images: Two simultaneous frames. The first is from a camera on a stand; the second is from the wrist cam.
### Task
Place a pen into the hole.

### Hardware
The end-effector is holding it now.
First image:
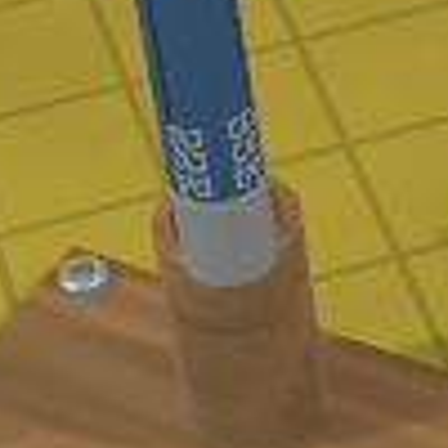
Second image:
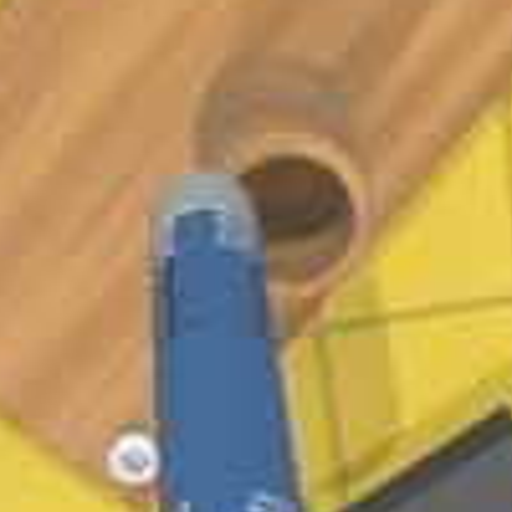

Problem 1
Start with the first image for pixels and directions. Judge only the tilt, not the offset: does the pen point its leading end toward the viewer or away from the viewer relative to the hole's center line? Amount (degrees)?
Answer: 0°
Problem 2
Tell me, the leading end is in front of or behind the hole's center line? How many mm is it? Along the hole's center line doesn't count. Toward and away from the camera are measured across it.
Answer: in front, 8 mm
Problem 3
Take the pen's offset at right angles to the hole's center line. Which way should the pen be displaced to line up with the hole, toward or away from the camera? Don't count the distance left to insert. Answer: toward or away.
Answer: away
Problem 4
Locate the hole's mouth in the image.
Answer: x=225, y=215
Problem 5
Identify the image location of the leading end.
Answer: x=232, y=262
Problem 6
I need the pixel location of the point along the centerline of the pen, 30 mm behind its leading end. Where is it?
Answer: x=193, y=42
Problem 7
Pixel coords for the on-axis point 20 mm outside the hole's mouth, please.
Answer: x=201, y=71
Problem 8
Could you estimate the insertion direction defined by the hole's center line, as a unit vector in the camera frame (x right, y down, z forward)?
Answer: [0.08, 0.70, 0.71]
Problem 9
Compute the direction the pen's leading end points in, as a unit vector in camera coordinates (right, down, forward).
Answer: [0.09, 0.70, 0.71]
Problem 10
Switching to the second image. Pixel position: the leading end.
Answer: x=202, y=220
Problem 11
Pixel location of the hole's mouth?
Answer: x=288, y=220
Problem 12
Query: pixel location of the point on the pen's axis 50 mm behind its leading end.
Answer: x=220, y=412
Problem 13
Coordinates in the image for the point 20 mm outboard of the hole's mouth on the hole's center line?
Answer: x=301, y=289
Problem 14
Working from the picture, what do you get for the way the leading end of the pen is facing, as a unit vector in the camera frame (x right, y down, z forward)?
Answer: [-0.04, -0.44, 0.90]
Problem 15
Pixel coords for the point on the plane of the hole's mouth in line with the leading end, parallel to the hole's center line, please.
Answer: x=202, y=220
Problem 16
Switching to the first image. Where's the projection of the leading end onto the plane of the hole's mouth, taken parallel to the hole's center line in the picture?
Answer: x=232, y=263
